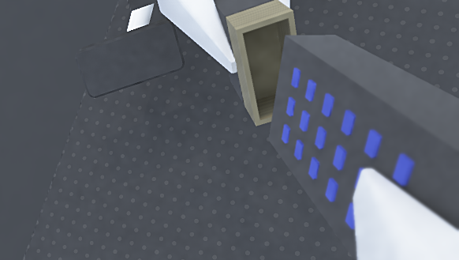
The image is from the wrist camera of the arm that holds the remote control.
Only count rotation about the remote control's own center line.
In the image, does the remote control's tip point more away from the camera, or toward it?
away
